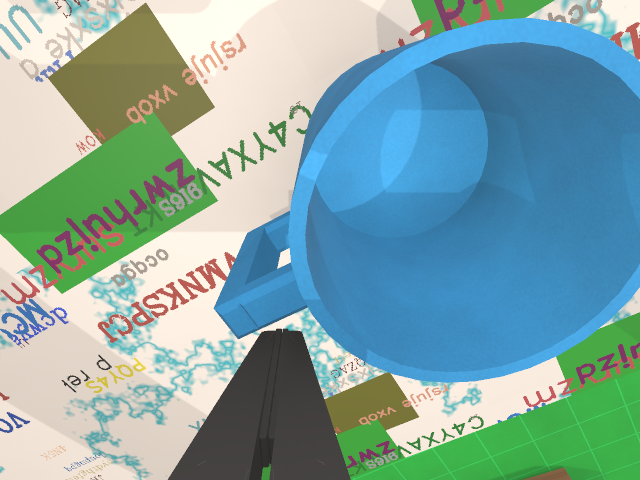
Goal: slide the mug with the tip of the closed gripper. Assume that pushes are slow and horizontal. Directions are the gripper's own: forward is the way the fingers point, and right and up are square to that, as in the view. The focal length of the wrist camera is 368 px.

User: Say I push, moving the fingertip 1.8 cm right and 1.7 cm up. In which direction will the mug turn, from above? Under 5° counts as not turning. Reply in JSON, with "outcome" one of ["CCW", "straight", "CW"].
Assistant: {"outcome": "straight"}

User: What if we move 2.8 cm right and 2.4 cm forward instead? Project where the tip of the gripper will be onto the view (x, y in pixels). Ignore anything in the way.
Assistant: [370, 294]

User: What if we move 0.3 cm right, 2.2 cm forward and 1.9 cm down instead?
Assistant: [297, 343]
